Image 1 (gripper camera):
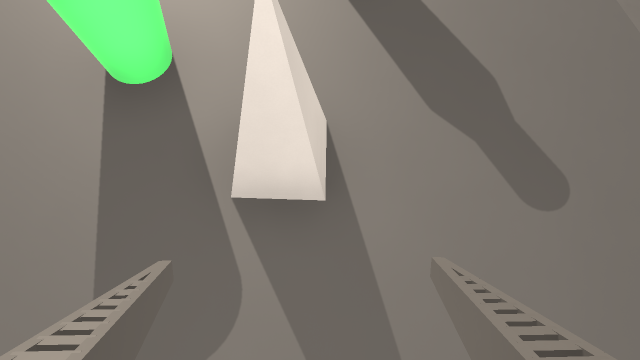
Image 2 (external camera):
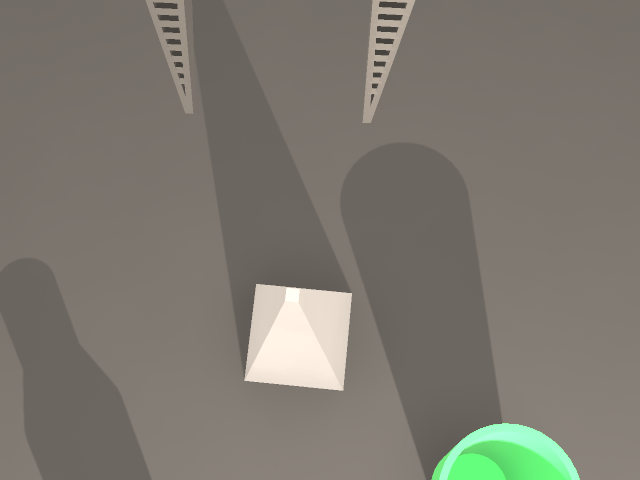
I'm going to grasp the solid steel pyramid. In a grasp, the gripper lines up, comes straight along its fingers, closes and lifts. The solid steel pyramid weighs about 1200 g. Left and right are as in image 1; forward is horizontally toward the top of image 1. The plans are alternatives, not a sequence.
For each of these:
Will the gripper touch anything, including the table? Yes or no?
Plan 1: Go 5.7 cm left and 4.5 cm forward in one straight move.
No
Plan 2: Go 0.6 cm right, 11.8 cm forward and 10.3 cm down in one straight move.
Yes
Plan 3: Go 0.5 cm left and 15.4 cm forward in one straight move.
No
